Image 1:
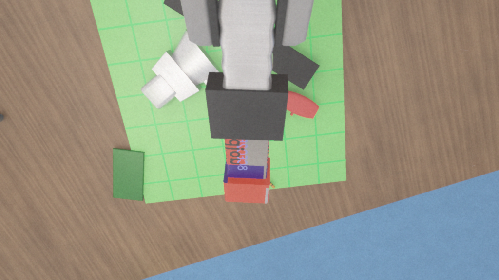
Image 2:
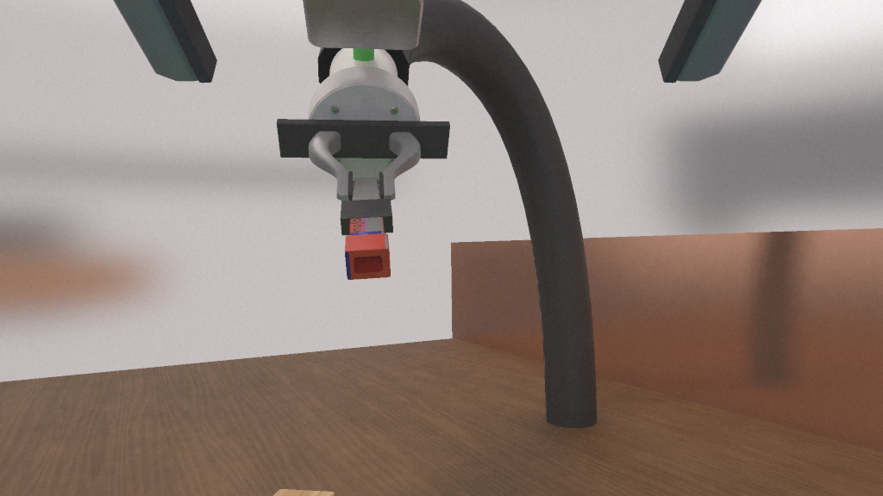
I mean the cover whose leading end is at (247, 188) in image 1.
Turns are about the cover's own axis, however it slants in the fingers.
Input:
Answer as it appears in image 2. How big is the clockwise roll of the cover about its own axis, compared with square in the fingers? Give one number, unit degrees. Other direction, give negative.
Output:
-3.1
